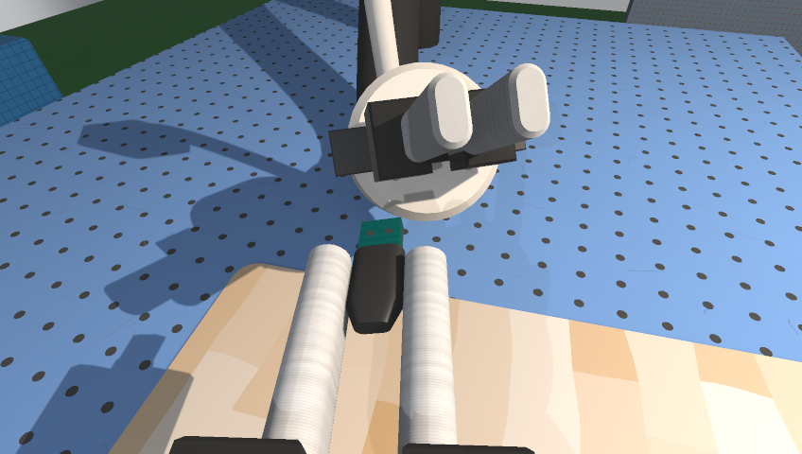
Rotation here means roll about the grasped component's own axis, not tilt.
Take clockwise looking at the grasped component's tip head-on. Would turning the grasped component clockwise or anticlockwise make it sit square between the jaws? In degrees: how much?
10° anticlockwise

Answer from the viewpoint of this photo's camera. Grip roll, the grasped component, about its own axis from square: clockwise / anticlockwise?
anticlockwise
